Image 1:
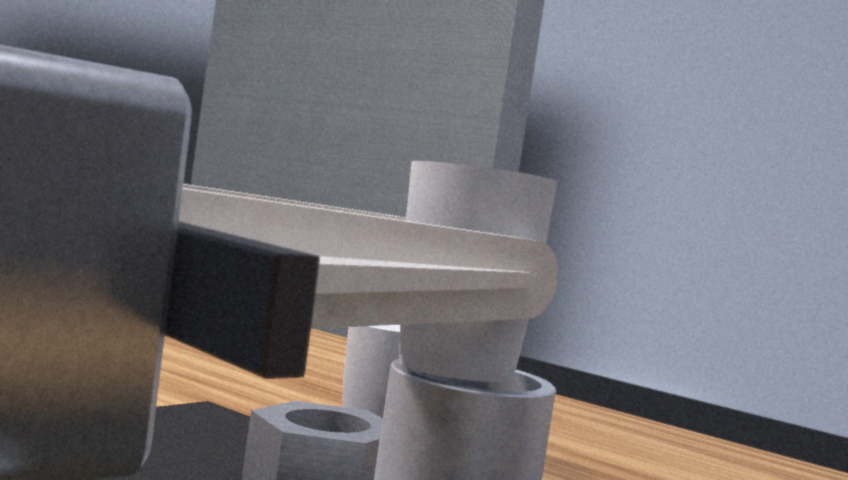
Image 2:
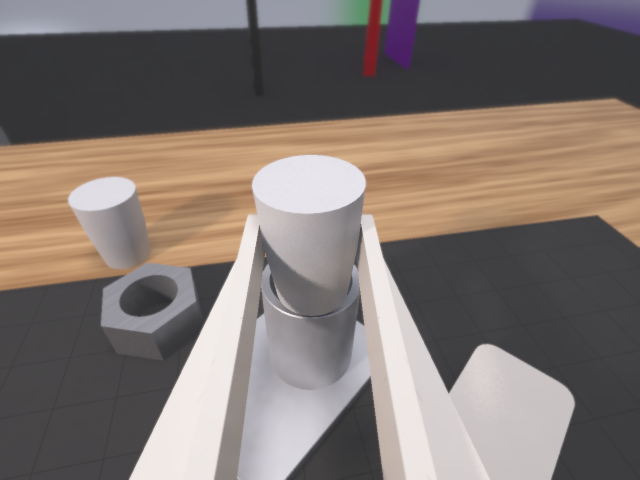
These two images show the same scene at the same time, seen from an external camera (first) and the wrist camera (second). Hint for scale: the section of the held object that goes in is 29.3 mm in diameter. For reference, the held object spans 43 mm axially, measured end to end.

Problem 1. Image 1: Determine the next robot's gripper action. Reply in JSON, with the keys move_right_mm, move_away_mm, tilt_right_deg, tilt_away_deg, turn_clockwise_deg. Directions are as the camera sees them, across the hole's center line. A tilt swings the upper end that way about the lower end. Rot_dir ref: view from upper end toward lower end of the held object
{"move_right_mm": 3.8, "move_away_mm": 4.6, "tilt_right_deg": 0, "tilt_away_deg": -2, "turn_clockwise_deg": 0}
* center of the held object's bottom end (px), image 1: (456, 369)
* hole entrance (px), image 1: (473, 374)
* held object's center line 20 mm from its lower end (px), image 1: (469, 276)
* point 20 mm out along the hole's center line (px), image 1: (487, 283)
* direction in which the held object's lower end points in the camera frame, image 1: [-0.14, 0.99, 0.02]
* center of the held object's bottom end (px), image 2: (312, 287)
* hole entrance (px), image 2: (311, 278)
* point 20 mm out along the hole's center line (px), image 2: (311, 235)
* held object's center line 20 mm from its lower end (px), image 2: (311, 243)
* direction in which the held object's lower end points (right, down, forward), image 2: [0.01, 0.77, 0.63]
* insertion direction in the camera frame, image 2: [-0.02, 0.76, 0.65]
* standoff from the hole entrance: 1.2 mm
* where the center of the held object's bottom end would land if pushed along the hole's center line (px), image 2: (312, 290)
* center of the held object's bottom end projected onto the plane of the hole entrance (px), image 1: (455, 375)
